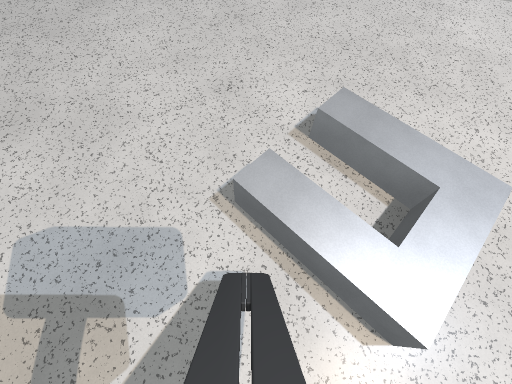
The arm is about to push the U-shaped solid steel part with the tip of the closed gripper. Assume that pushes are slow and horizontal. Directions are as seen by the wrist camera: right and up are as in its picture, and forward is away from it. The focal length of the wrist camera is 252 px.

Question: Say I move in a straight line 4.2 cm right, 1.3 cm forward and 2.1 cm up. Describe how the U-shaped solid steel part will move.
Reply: It slides along with almost no turn.

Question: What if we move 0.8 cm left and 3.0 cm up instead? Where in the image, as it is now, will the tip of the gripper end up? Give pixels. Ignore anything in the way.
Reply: [228, 208]

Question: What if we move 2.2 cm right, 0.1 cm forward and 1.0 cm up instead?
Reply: [296, 253]
